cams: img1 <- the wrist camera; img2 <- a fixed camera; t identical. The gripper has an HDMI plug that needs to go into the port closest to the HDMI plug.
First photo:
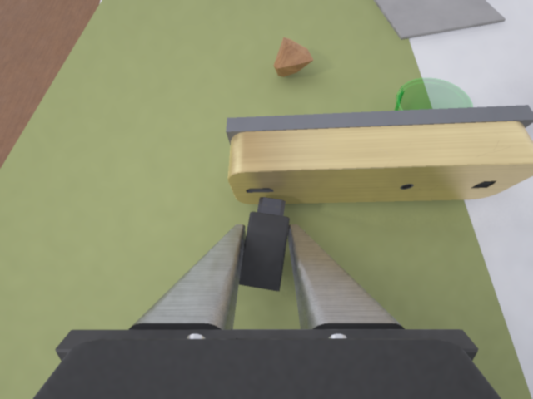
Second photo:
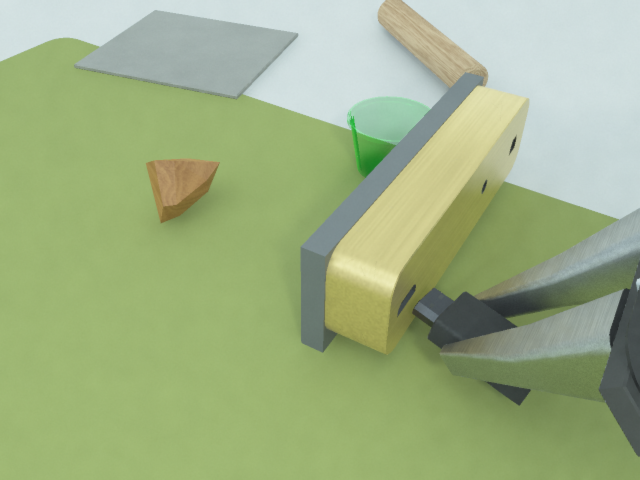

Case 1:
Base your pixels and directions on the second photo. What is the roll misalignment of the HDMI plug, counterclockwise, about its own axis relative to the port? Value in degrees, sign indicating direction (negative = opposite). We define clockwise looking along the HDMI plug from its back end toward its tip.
-3

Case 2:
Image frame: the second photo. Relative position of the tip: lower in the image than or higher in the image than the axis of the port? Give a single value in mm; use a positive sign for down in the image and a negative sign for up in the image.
-2.3

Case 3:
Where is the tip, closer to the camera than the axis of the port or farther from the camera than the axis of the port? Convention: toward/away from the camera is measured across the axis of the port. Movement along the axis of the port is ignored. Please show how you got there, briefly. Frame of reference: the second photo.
The second photo: tip at (424, 298), port at (407, 298)
The first photo: tip at (272, 199), port at (259, 190)
Let g be the gap along the axis, d the offset away from the second photo's camera, and s the offset downward in the second photo
s ≈ -2.3 mm
In the second photo it looks 5.3 mm out along the axis: 0.97 g + 0.24 d = 5.3
In the first photo it looks 7.1 mm across the axis (right is positive): 0.76 d - 0.65 s = 7.1
Solving: g = 3.6 mm, d = 7.4 mm
So: farther

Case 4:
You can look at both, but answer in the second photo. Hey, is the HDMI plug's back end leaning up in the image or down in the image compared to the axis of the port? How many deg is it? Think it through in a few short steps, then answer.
Tip at (424, 298)
20 mm back along its center line: (473, 333)
If it were straight, that would be at (480, 320)
The difference has a component of 14.5 px down in the image
At about 3.03 px/mm, that's 14.5 / 3.03 = 4.8 mm
Its back end leans asin(4.8 / 20) = 14° that way, so its tip points up in the image
So: 14° down
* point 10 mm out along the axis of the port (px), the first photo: (259, 207)
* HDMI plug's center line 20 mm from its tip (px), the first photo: (266, 236)
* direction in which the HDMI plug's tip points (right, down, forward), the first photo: [0.16, -0.96, 0.23]
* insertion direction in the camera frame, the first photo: [0.00, -0.91, 0.41]
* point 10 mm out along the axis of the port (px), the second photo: (434, 310)
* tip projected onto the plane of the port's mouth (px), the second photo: (414, 294)
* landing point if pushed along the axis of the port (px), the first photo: (272, 193)
